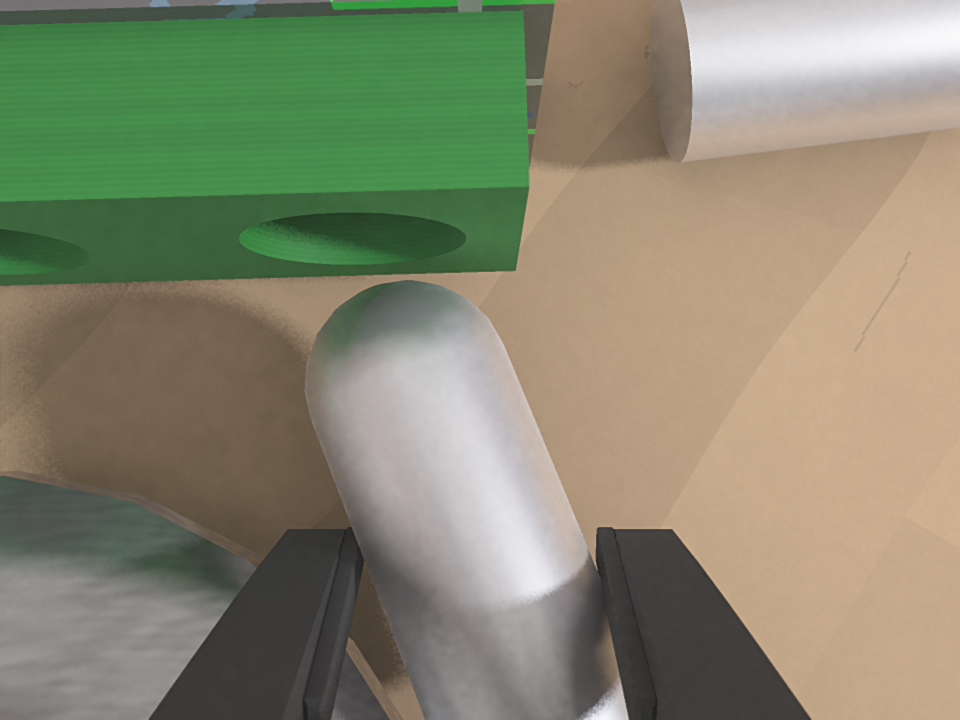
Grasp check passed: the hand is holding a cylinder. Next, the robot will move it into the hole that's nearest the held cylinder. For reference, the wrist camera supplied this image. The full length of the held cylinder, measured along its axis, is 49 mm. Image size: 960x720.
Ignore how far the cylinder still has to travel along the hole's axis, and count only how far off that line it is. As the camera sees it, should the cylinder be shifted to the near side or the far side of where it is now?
the near side

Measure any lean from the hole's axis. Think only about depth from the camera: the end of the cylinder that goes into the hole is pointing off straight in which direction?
Away from the camera

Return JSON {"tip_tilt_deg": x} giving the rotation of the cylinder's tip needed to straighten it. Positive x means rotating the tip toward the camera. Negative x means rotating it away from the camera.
{"tip_tilt_deg": 5.0}

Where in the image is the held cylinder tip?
(372, 291)

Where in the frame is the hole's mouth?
(354, 241)

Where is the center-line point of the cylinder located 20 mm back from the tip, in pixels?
(440, 464)

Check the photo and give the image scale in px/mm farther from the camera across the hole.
2.3

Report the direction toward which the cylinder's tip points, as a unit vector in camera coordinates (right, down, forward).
[-0.37, -0.91, 0.16]

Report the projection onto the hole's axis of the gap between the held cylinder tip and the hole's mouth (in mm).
3.5

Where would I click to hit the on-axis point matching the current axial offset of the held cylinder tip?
(354, 275)

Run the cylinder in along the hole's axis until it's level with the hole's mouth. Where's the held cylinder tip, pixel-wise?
(371, 260)
